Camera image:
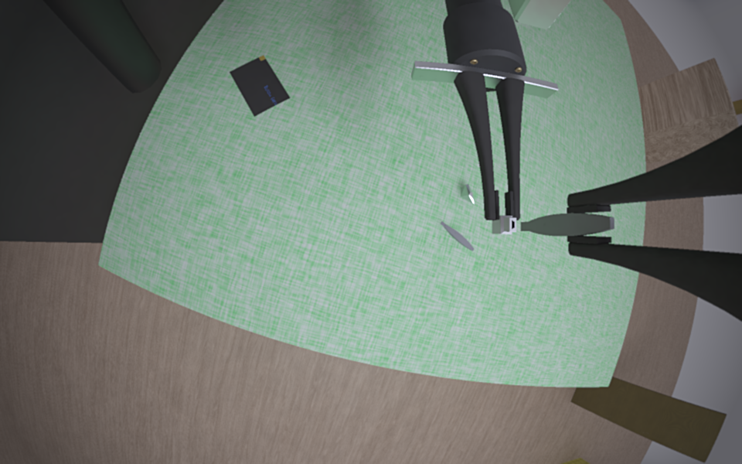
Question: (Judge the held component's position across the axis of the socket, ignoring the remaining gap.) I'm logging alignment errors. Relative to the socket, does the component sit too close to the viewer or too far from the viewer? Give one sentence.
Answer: It sits too close to the viewer.
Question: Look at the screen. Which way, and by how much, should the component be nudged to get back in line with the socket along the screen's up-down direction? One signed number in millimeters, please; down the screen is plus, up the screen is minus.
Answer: -1.2 mm
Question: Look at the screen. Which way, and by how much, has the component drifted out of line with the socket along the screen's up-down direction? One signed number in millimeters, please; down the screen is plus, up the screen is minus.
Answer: +1.2 mm
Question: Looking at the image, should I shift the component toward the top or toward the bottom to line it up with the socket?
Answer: Shift it toward the top of the image.
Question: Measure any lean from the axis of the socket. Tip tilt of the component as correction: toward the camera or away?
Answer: As correction, the tip should be tilted 2° away from the camera.
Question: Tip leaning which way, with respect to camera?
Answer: Toward the camera.
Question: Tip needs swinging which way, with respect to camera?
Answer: Away from the camera.
